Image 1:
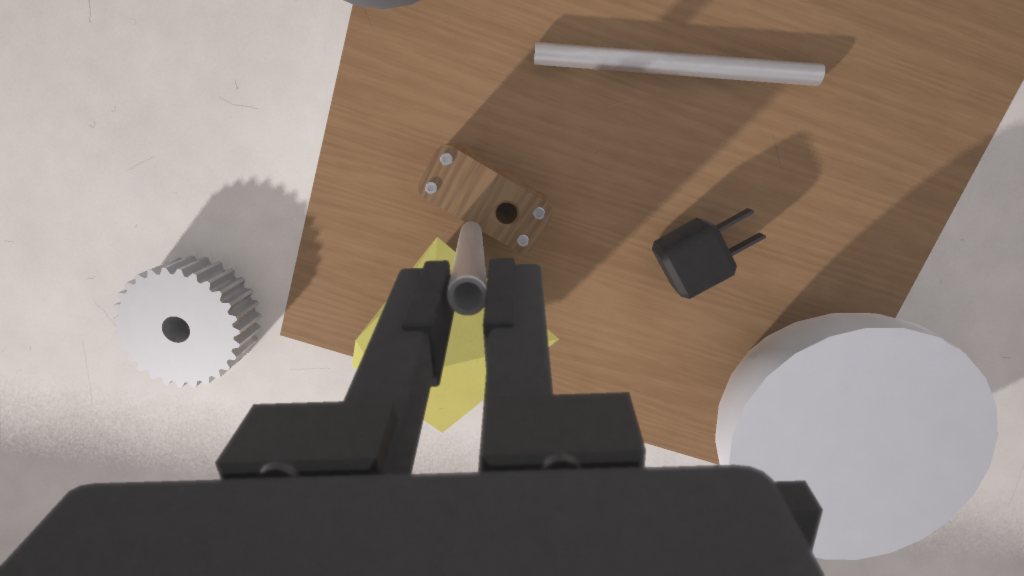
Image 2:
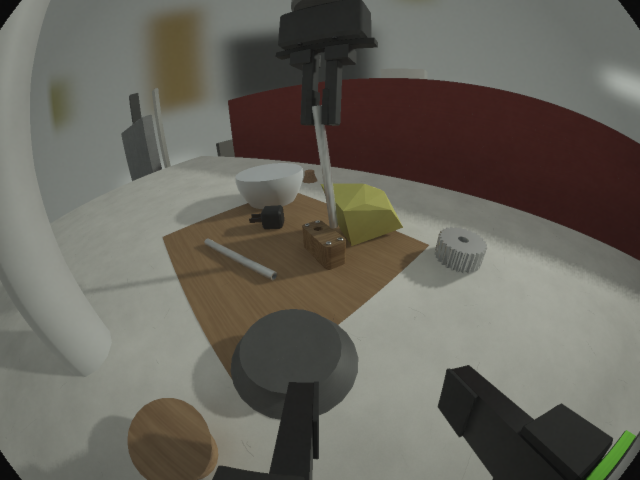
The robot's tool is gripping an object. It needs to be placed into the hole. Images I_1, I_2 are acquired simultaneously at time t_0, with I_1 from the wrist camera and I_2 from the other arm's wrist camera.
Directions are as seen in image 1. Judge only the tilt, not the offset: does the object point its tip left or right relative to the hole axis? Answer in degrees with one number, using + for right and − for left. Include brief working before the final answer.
Tip at [471, 232]
50 mm back along its center line: [470, 249]
If it were straight, that would be at [459, 259]
The difference has a component of 10.9 px right
At about 2.95 px/mm, that's 10.9 / 2.95 = 3.7 mm
Its tail end leans asin(3.7 / 50) = 4° that way, so its tip points left
=> -4
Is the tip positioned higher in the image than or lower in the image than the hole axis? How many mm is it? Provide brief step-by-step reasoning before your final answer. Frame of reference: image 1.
Tip at [471, 232], hole at [506, 213]
Gap along the axis ≈ 2.3 mm
Pushed straight in, it lands at [471, 231]
Its miss has a component of 17.4 px down in the image
Scale that way ≈ 2.35 px/mm
Offset = 17.4 / 2.35 = 7.4 mm
=> lower, 7.4 mm
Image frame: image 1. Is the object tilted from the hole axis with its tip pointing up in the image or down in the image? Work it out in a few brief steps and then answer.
Tip at [471, 232]
50 mm back along its center line: [470, 249]
If it were straight, that would be at [459, 259]
The difference has a component of 10.3 px up in the image
At about 2.89 px/mm, that's 10.3 / 2.89 = 3.6 mm
Its tail end leans asin(3.6 / 50) = 4° that way, so its tip points down in the image
=> down
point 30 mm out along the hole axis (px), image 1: [504, 226]
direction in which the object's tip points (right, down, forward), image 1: [-0.06, -0.22, 0.97]
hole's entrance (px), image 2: [318, 228]
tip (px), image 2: [333, 226]
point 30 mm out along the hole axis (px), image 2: [316, 202]
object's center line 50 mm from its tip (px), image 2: [327, 181]
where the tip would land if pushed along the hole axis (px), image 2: [333, 228]
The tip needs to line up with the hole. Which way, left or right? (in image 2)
left
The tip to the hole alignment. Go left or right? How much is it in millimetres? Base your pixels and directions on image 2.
left, 16.5 mm
